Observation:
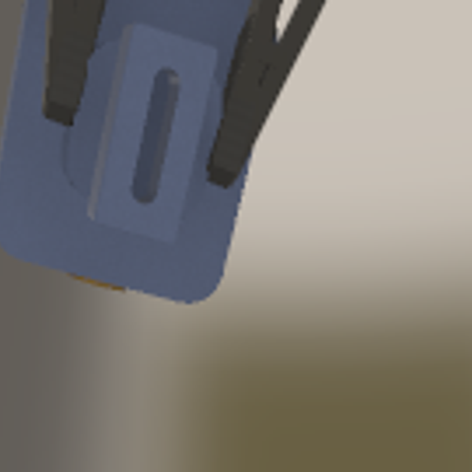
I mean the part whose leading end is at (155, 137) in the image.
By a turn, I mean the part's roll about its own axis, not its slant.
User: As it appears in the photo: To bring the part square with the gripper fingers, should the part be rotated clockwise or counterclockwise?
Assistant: clockwise

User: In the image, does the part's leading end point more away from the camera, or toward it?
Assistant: toward

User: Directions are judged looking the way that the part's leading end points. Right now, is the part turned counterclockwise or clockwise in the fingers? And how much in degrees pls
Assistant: 5 degrees clockwise
